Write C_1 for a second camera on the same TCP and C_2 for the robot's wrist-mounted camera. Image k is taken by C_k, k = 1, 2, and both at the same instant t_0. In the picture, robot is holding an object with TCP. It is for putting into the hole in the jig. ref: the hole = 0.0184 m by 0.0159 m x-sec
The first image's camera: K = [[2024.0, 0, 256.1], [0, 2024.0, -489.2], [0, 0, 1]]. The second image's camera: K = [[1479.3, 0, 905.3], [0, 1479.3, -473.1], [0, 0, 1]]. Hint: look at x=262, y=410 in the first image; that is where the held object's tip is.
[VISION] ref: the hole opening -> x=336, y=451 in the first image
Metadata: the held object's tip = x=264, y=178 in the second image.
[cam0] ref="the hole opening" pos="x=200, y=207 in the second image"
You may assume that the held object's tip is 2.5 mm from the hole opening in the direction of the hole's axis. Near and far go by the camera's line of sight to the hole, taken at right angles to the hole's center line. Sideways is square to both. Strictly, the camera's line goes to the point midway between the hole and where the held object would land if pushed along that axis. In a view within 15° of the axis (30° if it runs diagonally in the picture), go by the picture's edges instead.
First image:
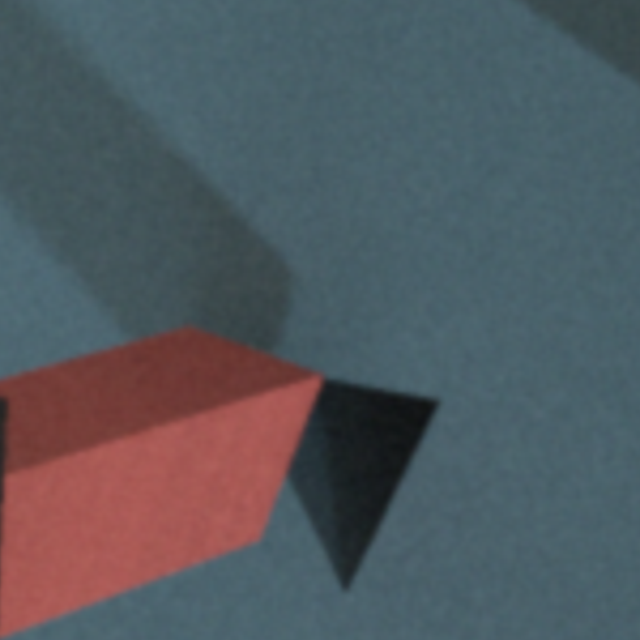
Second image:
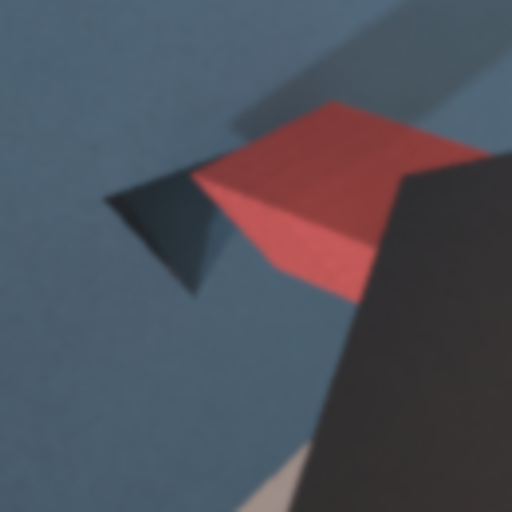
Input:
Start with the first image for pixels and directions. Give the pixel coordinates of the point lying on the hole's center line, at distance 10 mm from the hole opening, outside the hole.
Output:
x=265, y=507
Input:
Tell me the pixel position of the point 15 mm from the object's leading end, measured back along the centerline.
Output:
x=98, y=463
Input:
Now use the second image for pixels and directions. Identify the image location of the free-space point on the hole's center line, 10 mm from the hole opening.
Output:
x=244, y=267
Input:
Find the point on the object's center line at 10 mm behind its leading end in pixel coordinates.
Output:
x=331, y=204
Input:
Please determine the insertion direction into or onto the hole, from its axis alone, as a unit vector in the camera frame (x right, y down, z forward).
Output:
[-0.72, -0.27, 0.64]
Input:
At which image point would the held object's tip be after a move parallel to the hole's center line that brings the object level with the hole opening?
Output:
x=254, y=164
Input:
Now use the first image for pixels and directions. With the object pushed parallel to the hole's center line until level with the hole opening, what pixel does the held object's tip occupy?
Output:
x=279, y=398
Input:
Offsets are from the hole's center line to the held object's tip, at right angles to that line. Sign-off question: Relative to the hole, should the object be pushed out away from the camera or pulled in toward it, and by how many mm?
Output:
In toward the camera, 2.0 mm
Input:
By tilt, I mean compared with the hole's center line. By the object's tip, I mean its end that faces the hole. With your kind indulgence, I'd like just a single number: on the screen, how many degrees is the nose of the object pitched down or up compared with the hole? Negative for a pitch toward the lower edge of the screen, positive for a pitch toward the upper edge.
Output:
-13.3°
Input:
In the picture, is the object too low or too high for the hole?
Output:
It's too high in the picture.
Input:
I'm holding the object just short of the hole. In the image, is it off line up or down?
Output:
up
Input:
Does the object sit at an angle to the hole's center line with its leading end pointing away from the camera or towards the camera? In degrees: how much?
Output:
11.9 deg towards
